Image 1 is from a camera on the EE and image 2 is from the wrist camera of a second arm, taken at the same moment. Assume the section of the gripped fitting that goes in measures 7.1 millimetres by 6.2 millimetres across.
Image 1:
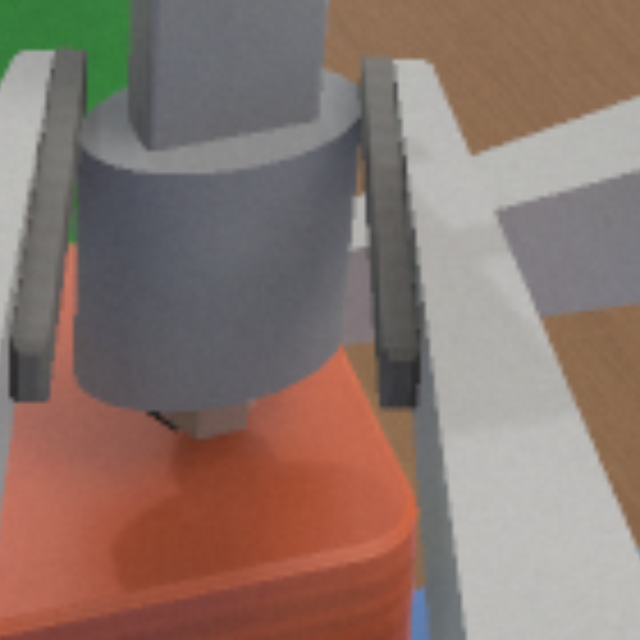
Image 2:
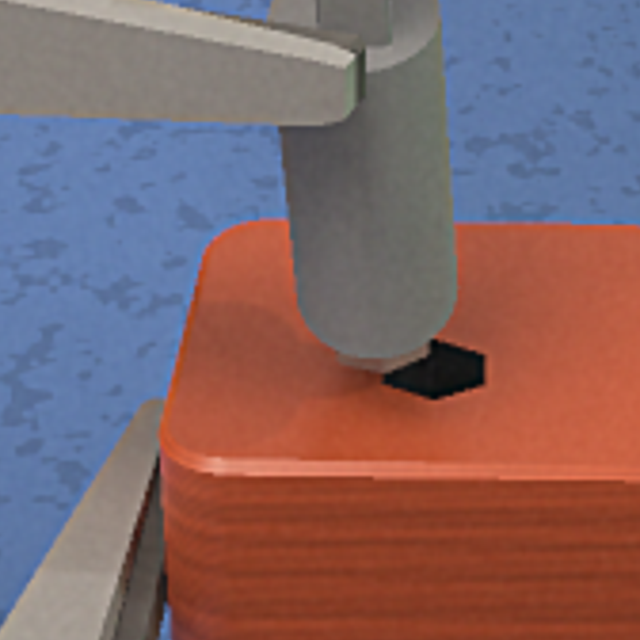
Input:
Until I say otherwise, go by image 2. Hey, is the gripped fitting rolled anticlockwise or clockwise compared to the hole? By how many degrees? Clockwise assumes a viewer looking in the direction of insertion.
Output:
5° anticlockwise
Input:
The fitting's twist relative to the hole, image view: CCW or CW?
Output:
CCW
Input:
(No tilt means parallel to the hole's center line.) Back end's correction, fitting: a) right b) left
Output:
a
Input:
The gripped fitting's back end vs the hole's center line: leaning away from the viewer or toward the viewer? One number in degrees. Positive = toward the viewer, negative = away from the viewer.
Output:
1
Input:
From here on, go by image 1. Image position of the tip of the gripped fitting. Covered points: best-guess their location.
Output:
(206, 404)
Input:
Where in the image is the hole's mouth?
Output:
(190, 393)
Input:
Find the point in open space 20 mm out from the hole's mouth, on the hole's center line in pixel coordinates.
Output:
(189, 154)
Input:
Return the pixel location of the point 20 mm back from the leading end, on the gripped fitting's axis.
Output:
(220, 172)
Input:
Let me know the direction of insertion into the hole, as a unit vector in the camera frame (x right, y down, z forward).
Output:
[-0.02, 0.90, 0.44]
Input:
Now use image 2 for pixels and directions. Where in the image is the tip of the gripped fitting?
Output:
(382, 346)
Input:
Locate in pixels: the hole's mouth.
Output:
(434, 368)
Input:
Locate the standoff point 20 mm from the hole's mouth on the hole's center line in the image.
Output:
(437, 100)
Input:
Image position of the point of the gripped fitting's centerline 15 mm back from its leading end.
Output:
(365, 148)
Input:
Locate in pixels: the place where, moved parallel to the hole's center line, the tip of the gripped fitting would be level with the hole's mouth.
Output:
(382, 370)
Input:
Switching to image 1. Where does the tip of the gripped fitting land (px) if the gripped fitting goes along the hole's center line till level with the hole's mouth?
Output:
(206, 426)
